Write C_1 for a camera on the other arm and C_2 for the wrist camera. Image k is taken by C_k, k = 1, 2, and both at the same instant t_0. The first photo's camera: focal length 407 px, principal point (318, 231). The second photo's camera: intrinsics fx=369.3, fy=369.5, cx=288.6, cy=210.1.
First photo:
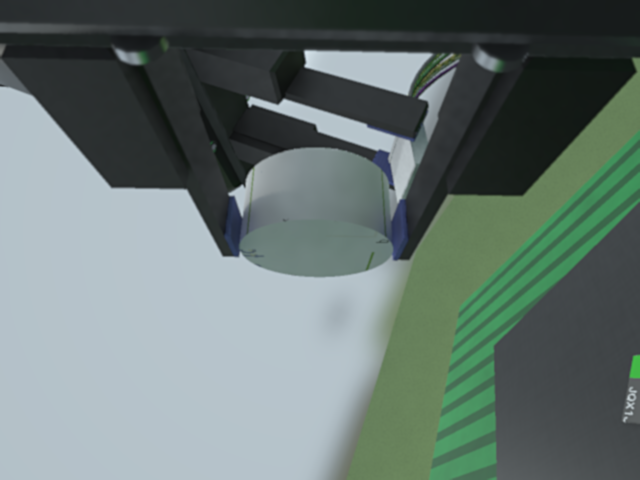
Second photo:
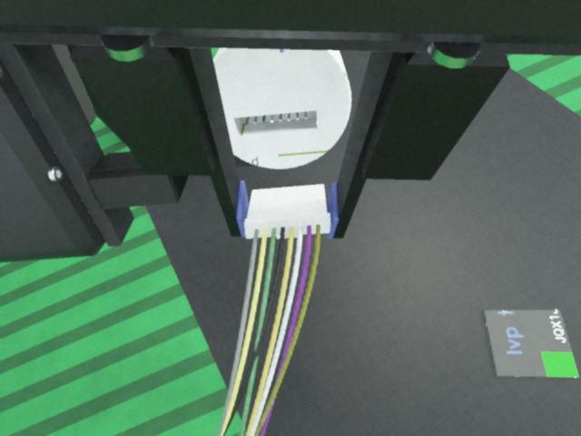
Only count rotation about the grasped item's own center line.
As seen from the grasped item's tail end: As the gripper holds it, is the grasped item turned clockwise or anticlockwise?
Anticlockwise

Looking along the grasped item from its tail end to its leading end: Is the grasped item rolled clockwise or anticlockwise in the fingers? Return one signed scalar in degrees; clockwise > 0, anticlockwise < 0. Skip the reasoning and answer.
-7.1

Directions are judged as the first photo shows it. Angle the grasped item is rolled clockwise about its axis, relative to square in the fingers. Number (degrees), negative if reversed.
7.1
